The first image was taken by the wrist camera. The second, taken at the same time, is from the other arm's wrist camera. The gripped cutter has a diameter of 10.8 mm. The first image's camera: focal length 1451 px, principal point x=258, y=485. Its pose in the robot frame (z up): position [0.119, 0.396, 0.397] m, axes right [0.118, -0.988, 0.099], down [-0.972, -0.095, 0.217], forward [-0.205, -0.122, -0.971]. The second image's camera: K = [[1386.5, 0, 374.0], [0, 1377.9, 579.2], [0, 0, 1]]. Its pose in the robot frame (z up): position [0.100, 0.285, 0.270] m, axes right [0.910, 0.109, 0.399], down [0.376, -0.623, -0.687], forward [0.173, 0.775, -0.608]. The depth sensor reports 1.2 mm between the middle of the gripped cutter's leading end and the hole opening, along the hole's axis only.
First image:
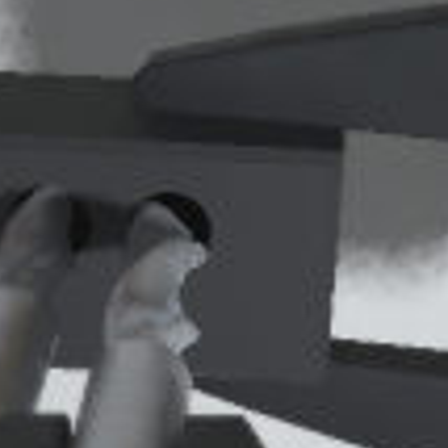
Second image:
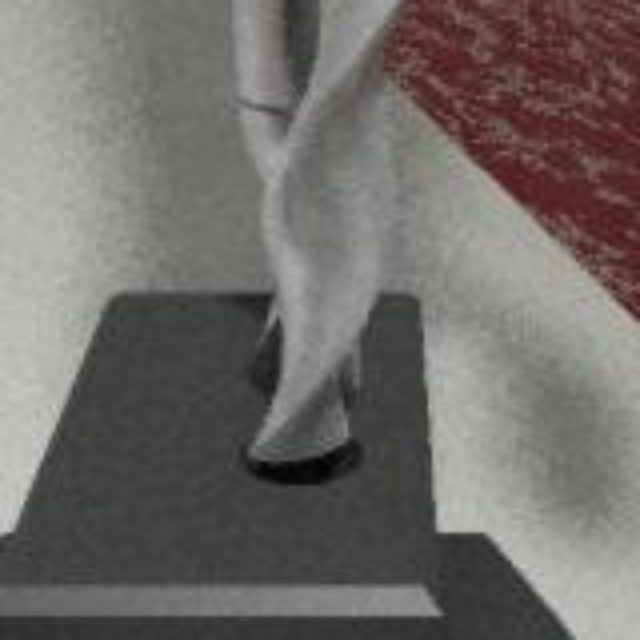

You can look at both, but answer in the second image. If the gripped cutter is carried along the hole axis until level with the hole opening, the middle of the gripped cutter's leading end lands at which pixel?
x=300, y=455
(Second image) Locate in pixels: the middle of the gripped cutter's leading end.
x=299, y=443
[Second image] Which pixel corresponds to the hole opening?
x=301, y=455
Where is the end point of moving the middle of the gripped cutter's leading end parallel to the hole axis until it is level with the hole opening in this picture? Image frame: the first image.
x=170, y=231
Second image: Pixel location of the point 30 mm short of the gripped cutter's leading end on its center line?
x=343, y=105
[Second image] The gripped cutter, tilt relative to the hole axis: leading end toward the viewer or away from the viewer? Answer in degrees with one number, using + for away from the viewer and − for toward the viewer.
2
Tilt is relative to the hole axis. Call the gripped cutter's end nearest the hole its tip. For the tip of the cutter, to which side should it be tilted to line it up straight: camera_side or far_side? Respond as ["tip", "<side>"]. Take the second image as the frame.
["tip", "camera_side"]
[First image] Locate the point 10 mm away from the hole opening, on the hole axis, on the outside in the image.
x=163, y=265
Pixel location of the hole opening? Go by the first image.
x=170, y=230
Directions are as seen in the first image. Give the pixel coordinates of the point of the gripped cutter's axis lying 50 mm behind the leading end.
x=139, y=387
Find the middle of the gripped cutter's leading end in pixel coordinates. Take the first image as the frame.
x=169, y=234
